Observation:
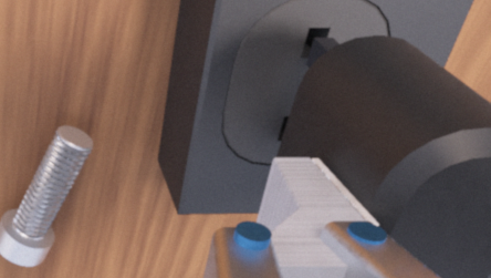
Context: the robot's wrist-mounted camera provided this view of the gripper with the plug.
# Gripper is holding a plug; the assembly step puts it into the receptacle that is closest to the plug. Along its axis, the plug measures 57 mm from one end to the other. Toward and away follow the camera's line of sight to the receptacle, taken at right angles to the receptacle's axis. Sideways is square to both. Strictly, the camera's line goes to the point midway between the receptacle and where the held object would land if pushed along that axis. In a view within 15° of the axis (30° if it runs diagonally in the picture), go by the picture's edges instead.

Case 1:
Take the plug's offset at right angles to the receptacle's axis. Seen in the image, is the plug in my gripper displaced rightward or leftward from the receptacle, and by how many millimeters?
Leftward, 0.8 mm
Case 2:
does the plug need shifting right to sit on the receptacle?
yes
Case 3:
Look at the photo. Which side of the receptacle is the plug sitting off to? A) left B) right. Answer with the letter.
A
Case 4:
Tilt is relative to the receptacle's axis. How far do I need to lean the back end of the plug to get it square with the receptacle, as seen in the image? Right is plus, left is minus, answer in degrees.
3°
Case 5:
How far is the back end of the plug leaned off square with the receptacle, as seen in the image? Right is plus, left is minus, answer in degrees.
-3°
